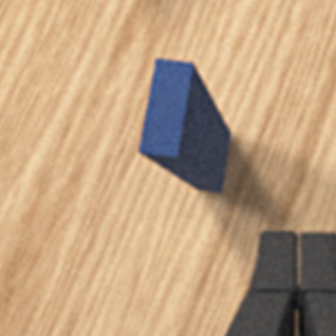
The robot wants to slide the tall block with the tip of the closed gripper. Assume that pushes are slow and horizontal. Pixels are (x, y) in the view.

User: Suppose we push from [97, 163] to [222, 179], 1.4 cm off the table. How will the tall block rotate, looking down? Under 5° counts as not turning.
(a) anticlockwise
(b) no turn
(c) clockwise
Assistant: a
